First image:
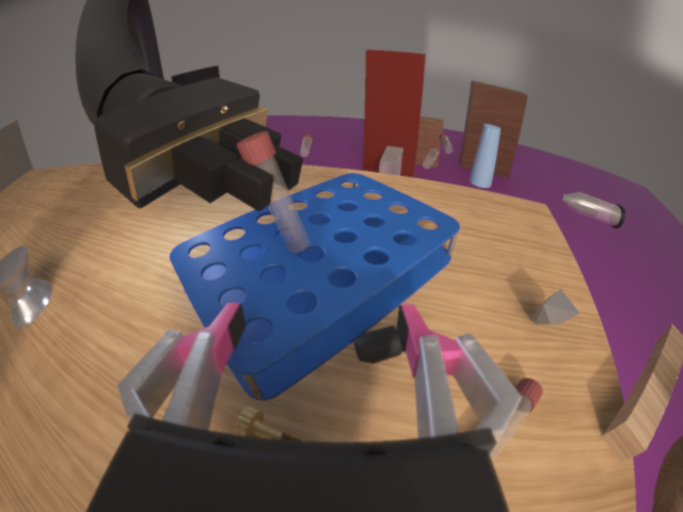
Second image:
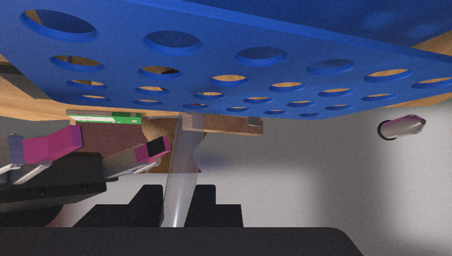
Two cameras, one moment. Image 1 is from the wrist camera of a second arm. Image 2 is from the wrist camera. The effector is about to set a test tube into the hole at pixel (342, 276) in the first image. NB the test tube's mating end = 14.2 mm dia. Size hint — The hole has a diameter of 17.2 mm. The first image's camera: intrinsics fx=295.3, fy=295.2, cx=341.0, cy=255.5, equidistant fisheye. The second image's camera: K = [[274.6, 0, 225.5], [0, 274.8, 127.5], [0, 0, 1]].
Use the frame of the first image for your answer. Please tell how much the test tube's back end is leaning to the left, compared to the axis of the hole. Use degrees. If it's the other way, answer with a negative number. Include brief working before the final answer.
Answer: Tip at [299, 246]
50 mm back along its center line: [268, 175]
If it were straight, that would be at [292, 173]
The difference has a component of 25.1 px to the left
At about 1.83 px/mm, that's 25.1 / 1.83 = 13.7 mm
Its back end leans asin(13.7 / 50) = 16° that way, so its tip points to the right
Answer: 16

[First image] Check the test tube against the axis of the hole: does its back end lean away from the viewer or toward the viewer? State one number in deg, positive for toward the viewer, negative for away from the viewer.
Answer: -4

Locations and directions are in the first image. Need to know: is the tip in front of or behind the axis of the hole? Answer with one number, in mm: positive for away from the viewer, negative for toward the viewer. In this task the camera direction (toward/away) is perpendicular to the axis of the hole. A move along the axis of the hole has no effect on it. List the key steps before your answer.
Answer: The first image: tip at [299, 246], hole at [342, 276]
The second image: tip at [192, 115], hole at [195, 106]
Let g be the gap along the axis, d the offset away from the first image's camera, and s the offset to the right in the first image
s ≈ -25.0 mm
In the first image it looks 18.8 mm out along the axis: 0.72 g + 0.69 d + 0.07 s = 18.8
In the second image it looks 4.5 mm out along the axis: 0.98 g - 0.13 d + 0.15 s = 4.5
Solving: g = 10.9 mm, d = 18.4 mm
Answer: 18.4
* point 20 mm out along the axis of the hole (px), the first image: [342, 251]
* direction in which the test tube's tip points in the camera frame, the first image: [0.28, 0.76, 0.58]
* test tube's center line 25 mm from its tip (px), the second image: [185, 159]
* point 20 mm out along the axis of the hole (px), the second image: [195, 137]
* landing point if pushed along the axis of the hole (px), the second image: [192, 95]
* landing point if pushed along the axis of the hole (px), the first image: [301, 259]

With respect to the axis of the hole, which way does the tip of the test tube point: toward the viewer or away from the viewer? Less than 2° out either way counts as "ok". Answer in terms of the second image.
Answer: away

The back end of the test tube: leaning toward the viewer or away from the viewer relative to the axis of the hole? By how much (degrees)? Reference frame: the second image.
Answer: 15° toward
